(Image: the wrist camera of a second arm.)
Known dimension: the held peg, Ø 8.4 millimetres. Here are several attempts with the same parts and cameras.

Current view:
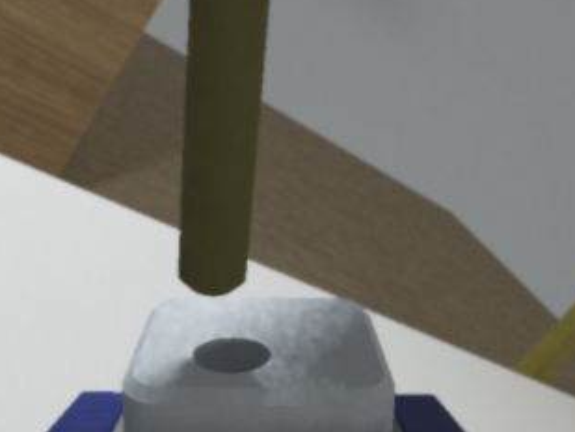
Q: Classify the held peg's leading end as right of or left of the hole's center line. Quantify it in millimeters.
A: 2 mm left
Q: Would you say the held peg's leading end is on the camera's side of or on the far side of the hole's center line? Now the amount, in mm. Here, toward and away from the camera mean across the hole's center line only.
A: 0 mm
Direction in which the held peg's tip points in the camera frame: [-0.09, 0.92, 0.38]

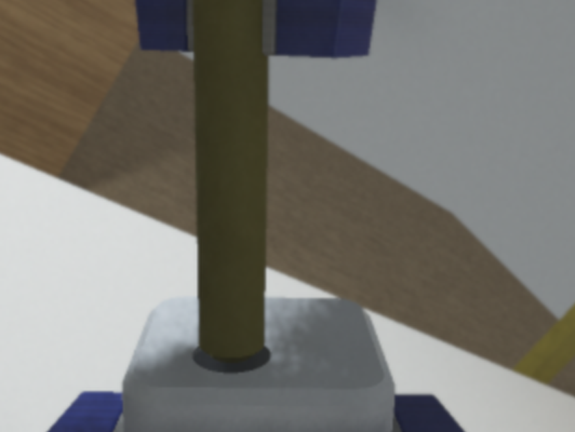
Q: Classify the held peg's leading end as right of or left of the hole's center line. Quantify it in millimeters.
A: 0 mm
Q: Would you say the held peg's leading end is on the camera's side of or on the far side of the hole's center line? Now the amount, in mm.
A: 0 mm
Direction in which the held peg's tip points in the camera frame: [-0.02, 0.95, 0.31]

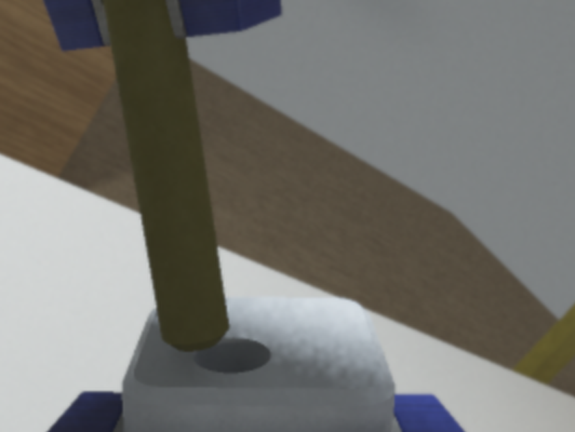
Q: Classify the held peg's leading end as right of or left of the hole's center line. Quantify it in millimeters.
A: 4 mm left
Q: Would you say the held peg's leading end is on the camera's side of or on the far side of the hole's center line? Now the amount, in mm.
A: 2 mm to the camera's side
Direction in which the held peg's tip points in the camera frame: [0.13, 0.97, 0.21]

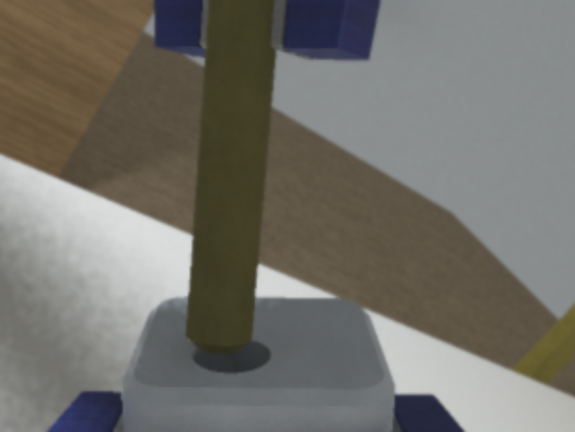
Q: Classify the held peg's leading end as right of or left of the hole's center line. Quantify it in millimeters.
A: 2 mm left
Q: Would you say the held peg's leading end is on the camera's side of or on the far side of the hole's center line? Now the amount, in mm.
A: 0 mm
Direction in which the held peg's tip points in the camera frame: [-0.09, 0.99, 0.15]

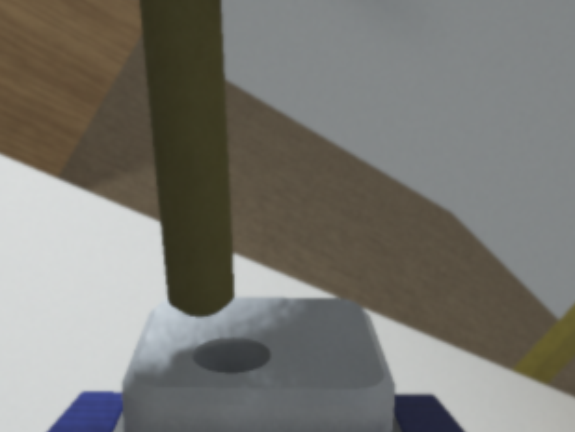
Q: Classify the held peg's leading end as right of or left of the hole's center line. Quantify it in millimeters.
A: 4 mm left
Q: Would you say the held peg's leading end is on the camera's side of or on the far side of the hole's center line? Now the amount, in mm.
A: 1 mm to the far side
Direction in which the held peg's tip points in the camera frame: [0.02, 0.90, 0.43]

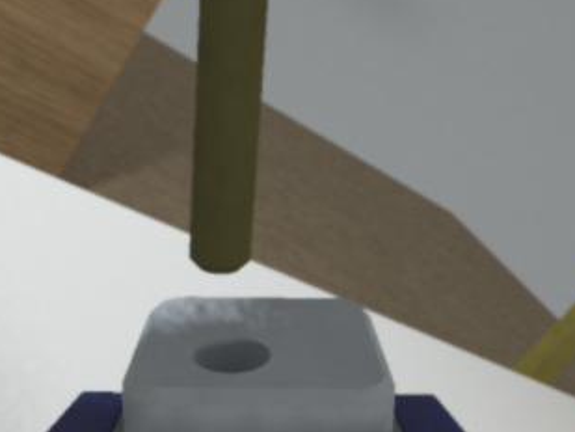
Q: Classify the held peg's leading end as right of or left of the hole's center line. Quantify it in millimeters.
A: 2 mm left
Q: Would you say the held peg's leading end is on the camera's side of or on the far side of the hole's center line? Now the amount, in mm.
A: 10 mm to the far side
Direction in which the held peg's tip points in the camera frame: [-0.07, 0.96, 0.28]

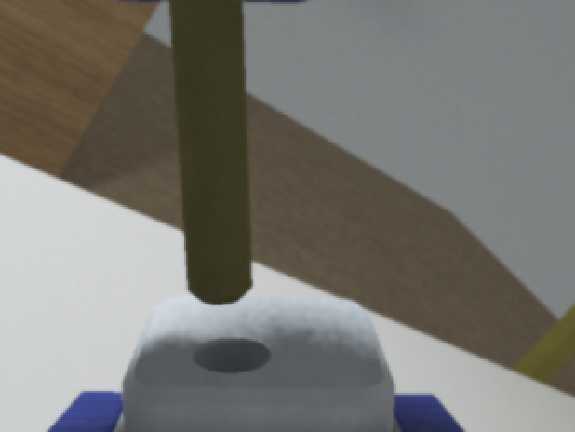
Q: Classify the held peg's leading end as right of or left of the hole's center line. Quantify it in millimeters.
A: 1 mm left
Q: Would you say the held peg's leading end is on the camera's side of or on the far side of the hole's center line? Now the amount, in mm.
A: 3 mm to the far side
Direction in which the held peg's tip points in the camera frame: [0.02, 0.96, 0.28]

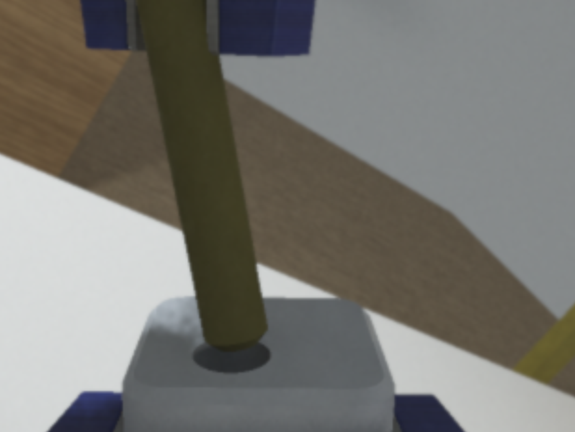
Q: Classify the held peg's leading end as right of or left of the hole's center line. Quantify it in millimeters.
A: 1 mm right
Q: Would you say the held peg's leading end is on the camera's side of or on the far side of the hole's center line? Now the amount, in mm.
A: 2 mm to the far side
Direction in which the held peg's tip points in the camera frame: [0.17, 0.96, 0.21]
